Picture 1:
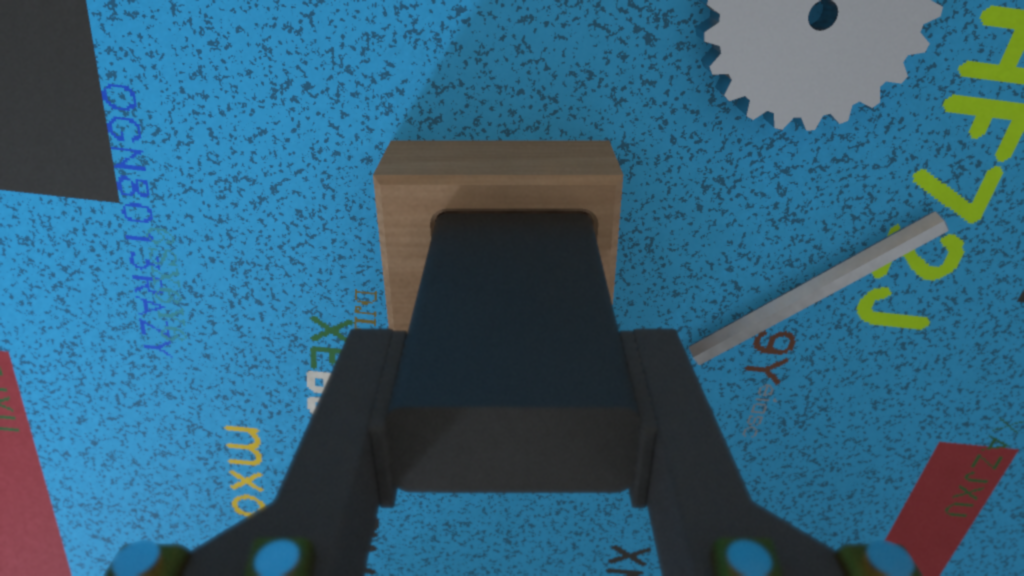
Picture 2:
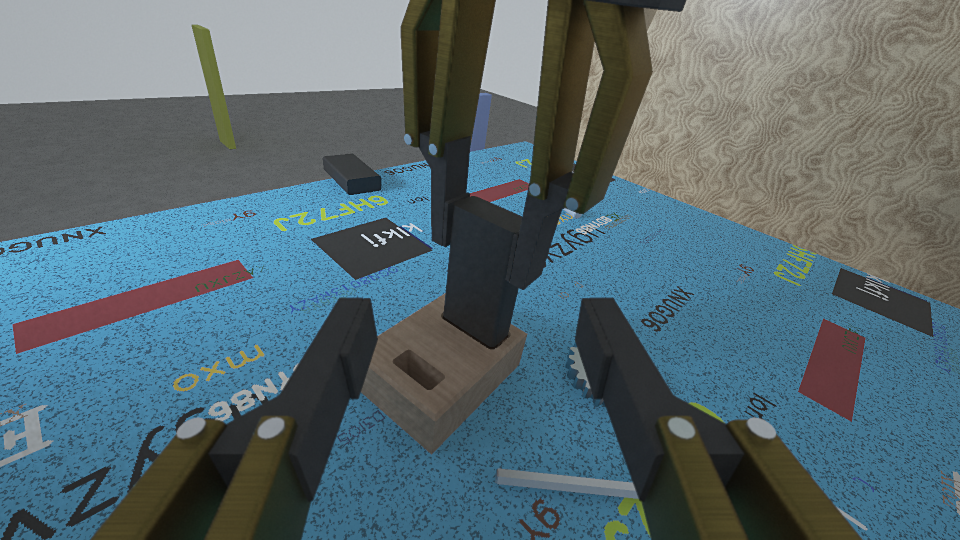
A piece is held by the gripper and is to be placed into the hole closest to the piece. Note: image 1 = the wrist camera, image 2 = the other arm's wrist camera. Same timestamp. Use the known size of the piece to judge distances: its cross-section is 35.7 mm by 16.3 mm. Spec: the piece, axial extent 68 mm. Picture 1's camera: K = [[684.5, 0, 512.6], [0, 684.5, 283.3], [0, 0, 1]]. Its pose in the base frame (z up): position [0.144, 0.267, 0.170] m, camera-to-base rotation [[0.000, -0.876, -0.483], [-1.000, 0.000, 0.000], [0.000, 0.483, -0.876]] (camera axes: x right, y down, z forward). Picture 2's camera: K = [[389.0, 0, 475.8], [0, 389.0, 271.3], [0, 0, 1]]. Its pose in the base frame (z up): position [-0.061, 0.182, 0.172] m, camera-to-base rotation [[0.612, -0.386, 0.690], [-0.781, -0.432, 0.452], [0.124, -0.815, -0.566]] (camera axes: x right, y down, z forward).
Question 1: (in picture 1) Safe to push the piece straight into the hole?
Yes. It's lined up and straight, so push it straight in.
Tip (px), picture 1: (513, 246)
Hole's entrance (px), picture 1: (514, 246)
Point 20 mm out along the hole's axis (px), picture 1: (514, 288)
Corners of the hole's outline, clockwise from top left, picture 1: (433, 212), (594, 212), (590, 278), (437, 278)
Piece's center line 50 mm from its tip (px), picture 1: (513, 377)
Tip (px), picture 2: (475, 324)
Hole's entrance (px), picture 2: (475, 324)
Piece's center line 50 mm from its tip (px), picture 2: (487, 246)
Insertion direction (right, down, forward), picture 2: [-0.12, 0.82, 0.57]
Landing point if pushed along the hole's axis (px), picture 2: (475, 324)
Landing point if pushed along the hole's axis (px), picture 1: (513, 245)
